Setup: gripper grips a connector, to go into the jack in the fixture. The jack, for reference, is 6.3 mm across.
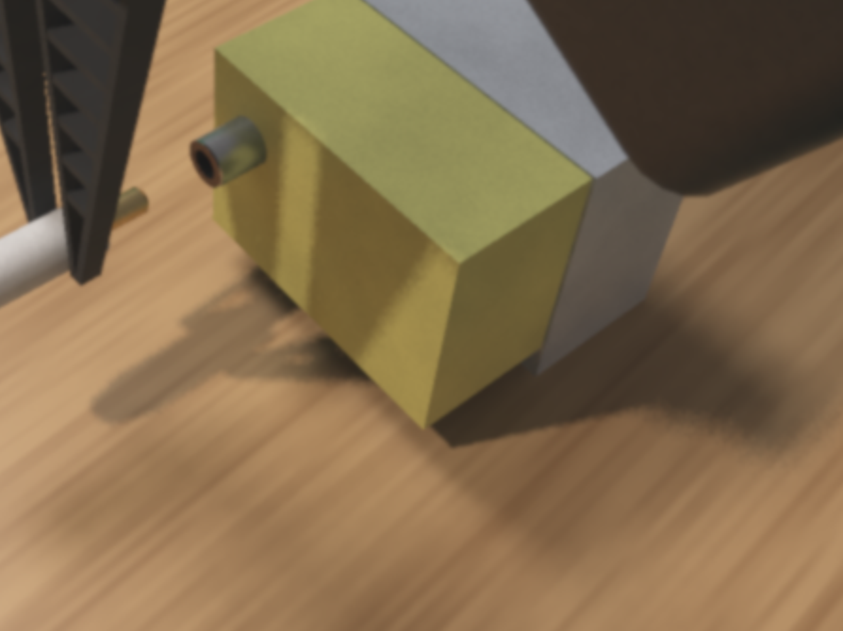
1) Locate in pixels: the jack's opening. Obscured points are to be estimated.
(204, 164)
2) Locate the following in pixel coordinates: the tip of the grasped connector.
(143, 197)
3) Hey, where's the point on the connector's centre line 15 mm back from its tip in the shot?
(74, 233)
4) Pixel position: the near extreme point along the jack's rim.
(210, 161)
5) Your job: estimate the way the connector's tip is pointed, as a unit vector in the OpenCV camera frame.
[0.79, -0.42, 0.43]
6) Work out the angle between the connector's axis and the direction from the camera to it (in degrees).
68°
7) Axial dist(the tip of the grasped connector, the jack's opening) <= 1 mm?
no
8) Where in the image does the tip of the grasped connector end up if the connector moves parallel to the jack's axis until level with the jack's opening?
(204, 165)
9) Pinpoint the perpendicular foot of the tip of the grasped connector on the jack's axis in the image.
(143, 197)
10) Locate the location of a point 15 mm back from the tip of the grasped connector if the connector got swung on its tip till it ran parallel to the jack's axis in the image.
(75, 234)
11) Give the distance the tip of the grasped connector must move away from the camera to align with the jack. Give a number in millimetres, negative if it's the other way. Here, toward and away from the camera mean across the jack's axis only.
-0.2
